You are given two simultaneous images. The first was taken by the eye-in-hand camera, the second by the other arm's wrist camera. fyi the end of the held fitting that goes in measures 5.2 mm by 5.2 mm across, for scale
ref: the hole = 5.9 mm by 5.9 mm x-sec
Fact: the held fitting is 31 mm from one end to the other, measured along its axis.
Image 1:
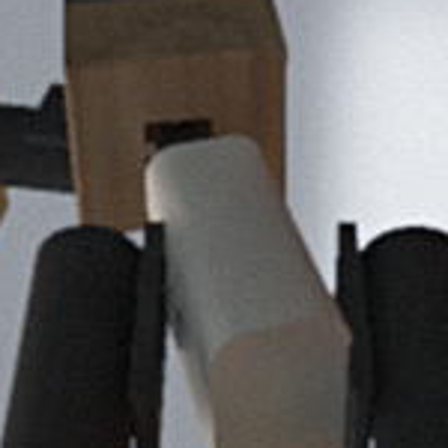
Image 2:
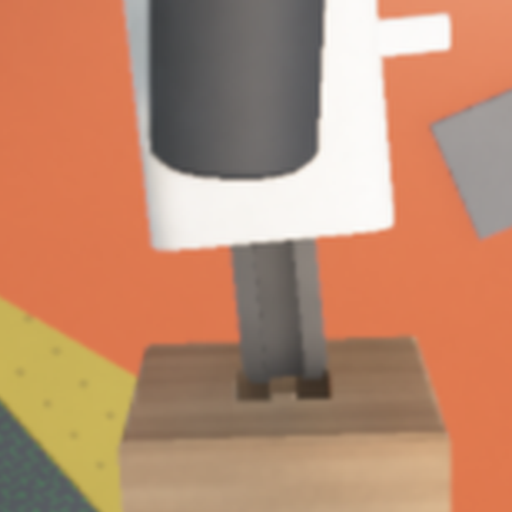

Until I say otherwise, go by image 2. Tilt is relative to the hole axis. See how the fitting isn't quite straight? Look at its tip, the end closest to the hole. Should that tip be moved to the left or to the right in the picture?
Left
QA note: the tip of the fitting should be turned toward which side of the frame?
Left
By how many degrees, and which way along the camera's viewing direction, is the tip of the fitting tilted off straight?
8° toward the camera
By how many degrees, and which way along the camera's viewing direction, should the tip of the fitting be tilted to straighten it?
8° away from the camera
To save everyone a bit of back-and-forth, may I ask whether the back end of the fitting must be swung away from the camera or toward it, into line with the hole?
Toward
